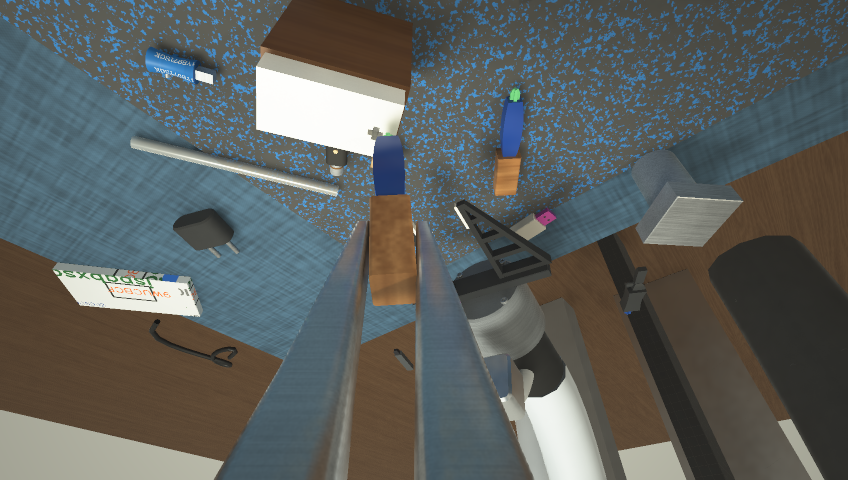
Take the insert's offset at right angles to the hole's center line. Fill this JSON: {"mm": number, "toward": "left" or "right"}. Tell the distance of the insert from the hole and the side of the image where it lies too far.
{"mm": 5, "toward": "right"}
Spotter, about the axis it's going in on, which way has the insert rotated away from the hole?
Counterclockwise
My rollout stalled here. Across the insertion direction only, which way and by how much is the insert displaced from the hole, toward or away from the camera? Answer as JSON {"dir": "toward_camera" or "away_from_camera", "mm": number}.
{"dir": "toward_camera", "mm": 1}
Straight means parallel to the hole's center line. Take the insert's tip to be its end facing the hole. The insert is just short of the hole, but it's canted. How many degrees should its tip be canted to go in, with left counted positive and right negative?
-5°
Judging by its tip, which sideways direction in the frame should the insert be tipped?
Right
